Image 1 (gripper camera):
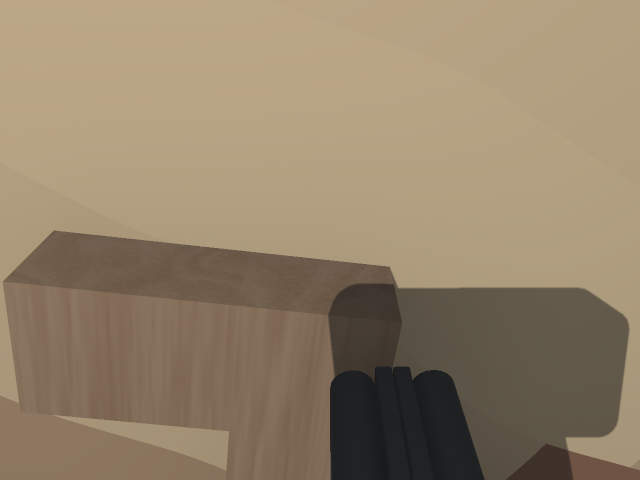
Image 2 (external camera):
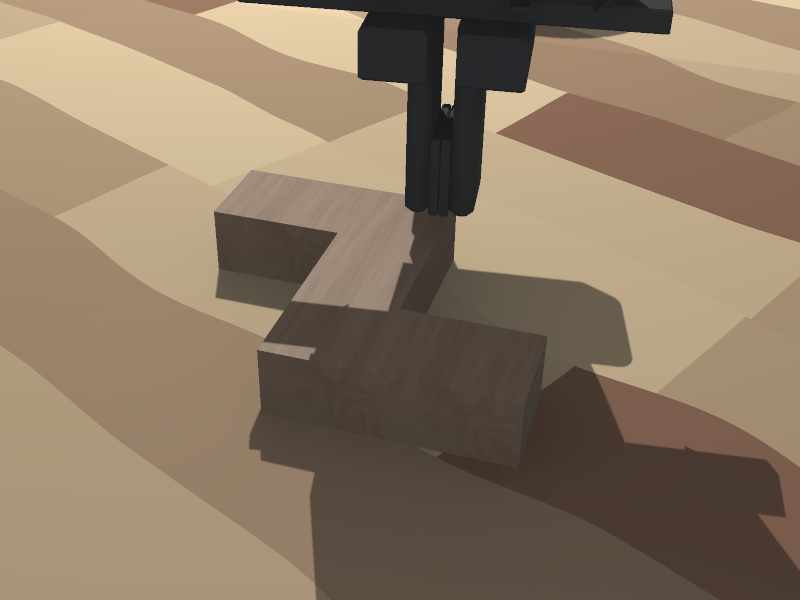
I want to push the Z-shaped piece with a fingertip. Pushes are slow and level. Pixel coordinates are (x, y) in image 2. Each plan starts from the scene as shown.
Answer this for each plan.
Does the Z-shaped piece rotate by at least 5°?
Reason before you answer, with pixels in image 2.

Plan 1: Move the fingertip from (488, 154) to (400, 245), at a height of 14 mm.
Center of mass: (367, 299)
Looking along the push, its line passes 1 mm right of the center of mass.
That leaves almost no lever to turn it.
Answer: No

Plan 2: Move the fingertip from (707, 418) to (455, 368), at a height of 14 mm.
Center of mass: (367, 299)
Looking along the push, its line passes 27 mm left of the center of mass.
Pushing on the left turns it clockwise.
Answer: Yes

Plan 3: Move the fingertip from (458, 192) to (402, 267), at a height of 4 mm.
Center of mass: (367, 299)
The line of the push goes through the center of mass.
That leaves almost no lever to turn it.
Answer: No
